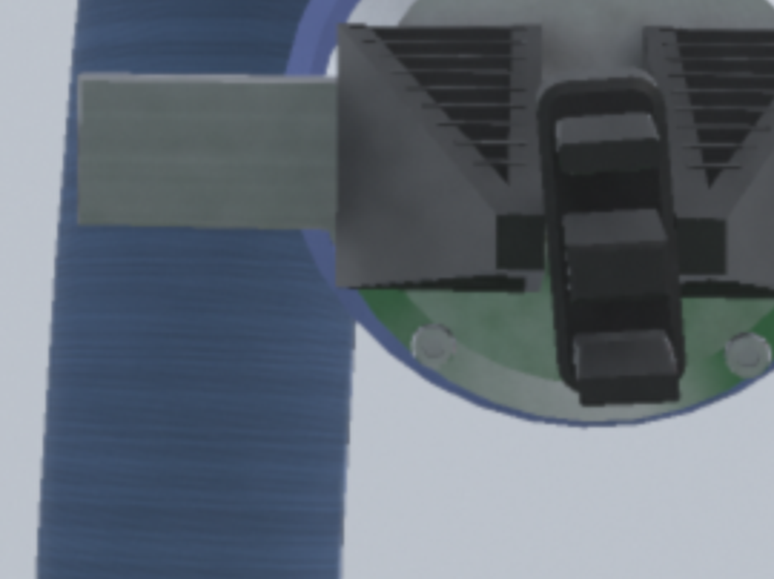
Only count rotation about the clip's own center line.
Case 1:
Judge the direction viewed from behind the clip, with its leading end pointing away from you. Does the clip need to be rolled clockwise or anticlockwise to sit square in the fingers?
anticlockwise
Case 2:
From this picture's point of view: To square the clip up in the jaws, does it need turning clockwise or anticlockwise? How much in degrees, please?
clockwise, 5°
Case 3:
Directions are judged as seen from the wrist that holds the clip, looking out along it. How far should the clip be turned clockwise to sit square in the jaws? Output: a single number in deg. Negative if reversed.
-5
